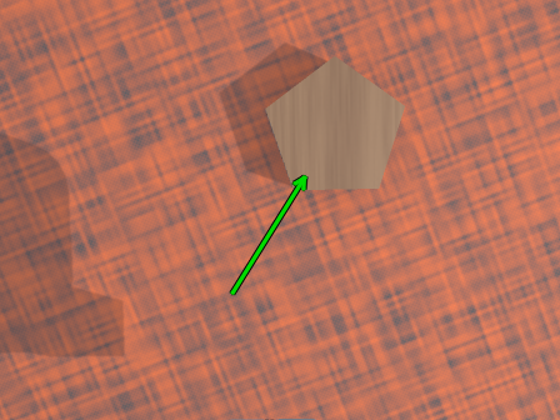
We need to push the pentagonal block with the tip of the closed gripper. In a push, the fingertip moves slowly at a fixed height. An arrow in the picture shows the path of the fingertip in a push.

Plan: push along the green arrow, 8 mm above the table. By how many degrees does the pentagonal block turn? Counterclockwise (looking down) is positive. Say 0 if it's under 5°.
0
